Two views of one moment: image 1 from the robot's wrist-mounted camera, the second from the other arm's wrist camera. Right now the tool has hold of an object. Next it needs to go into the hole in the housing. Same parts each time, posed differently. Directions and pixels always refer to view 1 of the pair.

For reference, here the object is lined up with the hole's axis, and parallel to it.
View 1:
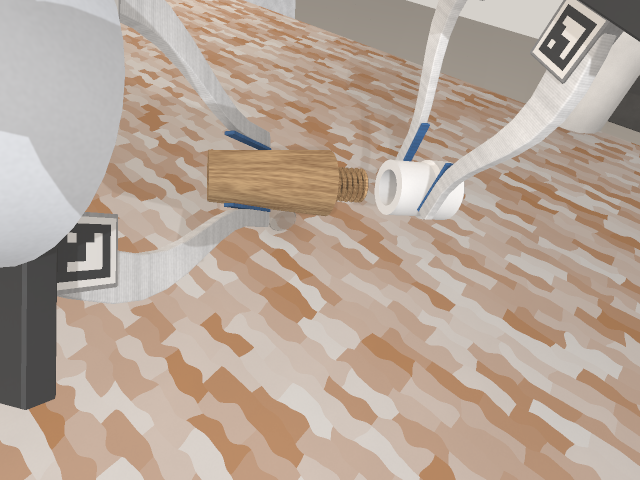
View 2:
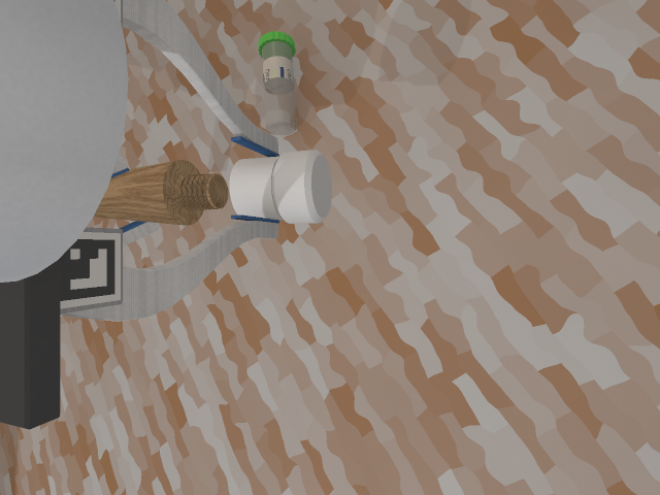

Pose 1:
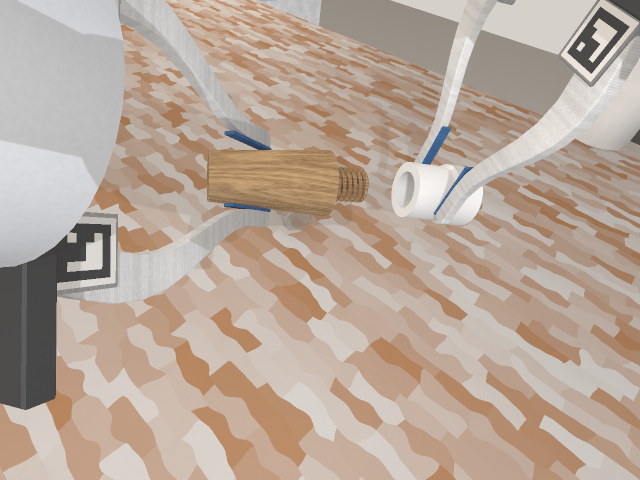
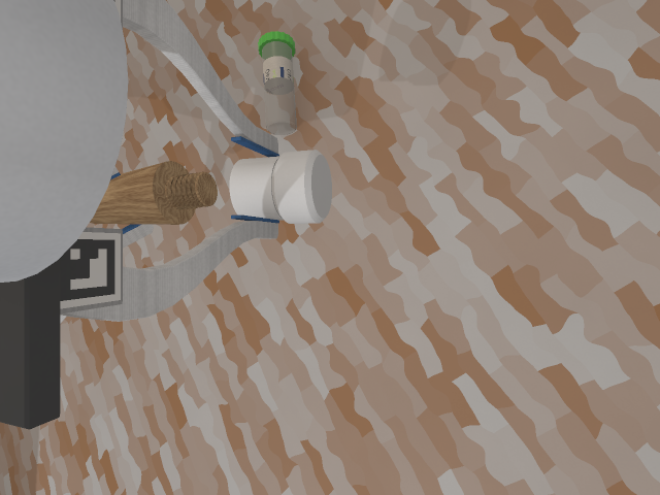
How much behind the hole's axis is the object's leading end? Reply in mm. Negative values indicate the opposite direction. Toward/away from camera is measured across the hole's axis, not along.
2.7
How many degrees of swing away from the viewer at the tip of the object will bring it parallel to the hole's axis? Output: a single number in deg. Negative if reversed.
-2
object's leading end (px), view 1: [361, 185]
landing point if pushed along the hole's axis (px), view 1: [401, 190]
